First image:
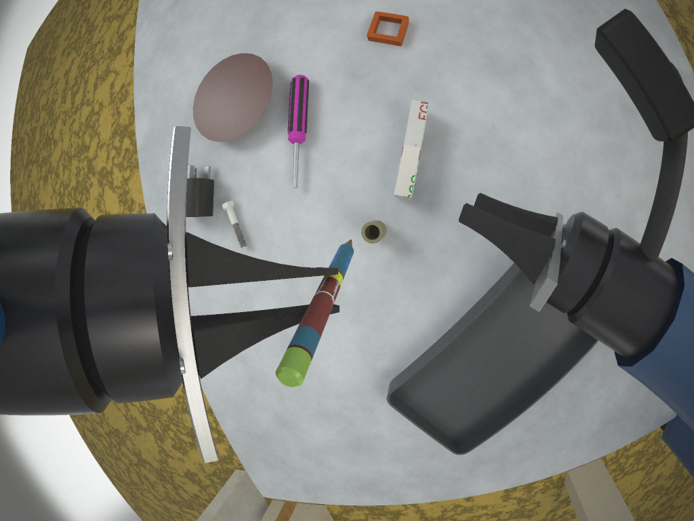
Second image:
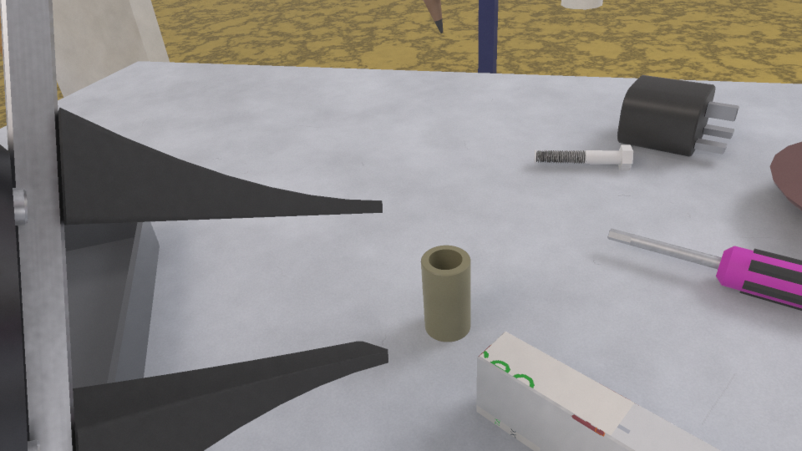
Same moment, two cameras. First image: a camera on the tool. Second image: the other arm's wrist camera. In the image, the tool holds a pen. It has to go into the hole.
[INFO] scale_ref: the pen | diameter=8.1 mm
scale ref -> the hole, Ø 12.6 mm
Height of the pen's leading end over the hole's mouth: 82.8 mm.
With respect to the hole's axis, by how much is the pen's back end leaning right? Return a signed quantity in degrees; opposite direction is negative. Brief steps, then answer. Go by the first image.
Leading end at [351, 240]
50 mm back along its center line: [330, 284]
If it were straight, that would be at [324, 251]
The difference has a component of 4.2 px right
At about 2.38 px/mm, that's 4.2 / 2.38 = 1.8 mm
Its back end leans asin(1.8 / 50) = 2° that way, so its leading end points left
So: 2

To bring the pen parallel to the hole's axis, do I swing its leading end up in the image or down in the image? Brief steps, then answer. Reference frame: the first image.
Leading end at [351, 240]
50 mm back along its center line: [330, 284]
If it were straight, that would be at [324, 251]
The difference has a component of 34.1 px down in the image
At about 2.44 px/mm, that's 34.1 / 2.44 = 14.0 mm
Its back end leans asin(14.0 / 50) = 16° that way, so its leading end points up in the image
So: down

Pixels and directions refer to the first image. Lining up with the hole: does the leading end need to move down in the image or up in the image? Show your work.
Leading end at [351, 240], hole at [372, 232]
Gap along the axis ≈ 82.8 mm
Pushed straight in, it lands at [371, 231]
Its miss has a component of 1.2 px up in the image
Scale that way ≈ 1.2 px/mm
Offset = 1.2 / 1.2 = 1.0 mm
So: down

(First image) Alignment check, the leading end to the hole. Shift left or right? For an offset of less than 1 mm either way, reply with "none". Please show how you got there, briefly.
Leading end at [351, 240], hole at [372, 232]
Gap along the axis ≈ 82.8 mm
Pushed straight in, it lands at [371, 231]
Its miss has a component of 0.5 px left
Scale that way ≈ 1.19 px/mm
Offset = 0.5 / 1.19 = 0.4 mm
So: none
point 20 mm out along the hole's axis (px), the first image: [368, 234]
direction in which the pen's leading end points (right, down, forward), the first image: [0.18, -0.43, 0.89]
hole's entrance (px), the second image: [445, 259]
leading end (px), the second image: [441, 32]
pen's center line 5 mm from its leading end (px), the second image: [436, 15]
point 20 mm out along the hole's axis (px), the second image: [444, 214]
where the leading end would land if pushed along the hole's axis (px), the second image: [448, 259]
